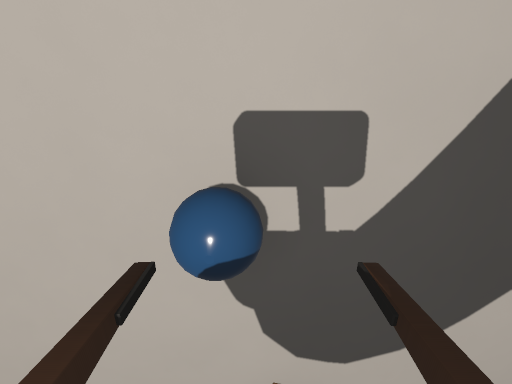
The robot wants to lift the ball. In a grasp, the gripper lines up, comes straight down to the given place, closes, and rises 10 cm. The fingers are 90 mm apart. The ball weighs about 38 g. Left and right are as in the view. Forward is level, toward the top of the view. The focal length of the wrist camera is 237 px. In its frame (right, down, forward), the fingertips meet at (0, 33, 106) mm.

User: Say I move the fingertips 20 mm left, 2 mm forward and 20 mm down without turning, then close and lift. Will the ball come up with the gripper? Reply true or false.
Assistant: true

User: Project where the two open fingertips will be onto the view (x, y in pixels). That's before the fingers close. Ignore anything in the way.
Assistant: (133, 238) and (304, 239)
